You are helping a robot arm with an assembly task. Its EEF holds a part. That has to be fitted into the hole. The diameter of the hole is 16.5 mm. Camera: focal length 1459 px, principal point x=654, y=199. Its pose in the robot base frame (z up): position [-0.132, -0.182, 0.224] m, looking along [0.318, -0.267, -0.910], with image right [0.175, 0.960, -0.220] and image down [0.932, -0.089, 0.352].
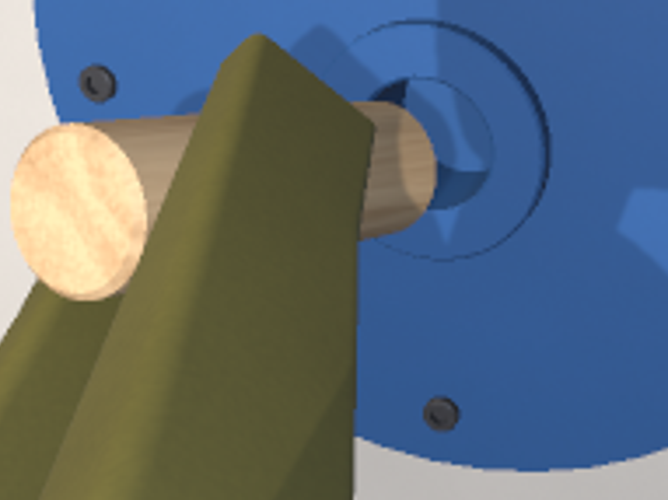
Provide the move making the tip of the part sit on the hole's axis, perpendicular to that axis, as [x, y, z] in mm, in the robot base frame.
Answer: [-0.8, 4.0, 0.0]
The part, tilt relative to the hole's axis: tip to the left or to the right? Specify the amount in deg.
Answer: 11° right
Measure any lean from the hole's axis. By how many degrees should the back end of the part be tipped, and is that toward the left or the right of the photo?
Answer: 11°, toward the right.
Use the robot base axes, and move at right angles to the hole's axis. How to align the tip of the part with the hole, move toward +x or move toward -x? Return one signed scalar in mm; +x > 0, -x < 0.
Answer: -0.8
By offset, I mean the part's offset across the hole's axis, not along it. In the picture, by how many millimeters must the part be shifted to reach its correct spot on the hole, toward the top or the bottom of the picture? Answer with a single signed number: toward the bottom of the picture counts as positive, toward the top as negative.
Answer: -1.5 mm
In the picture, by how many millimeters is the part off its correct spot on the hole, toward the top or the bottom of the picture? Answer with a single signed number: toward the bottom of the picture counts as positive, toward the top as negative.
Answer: +1.5 mm
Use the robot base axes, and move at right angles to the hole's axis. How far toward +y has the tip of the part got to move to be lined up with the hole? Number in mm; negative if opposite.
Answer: +4.0
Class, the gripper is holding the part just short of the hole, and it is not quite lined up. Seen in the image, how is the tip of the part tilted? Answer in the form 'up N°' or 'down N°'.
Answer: down 13°
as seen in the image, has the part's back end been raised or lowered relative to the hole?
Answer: it's been raised.
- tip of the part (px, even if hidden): x=382, y=167
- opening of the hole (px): x=424, y=146
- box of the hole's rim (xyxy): [359, 80, 490, 211]
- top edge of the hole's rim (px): x=420, y=80
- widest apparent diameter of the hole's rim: 140 px
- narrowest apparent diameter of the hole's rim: 121 px
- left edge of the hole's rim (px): x=359, y=141
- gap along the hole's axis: 4.0 mm
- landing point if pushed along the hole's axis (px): x=395, y=156
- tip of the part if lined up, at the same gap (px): x=412, y=157
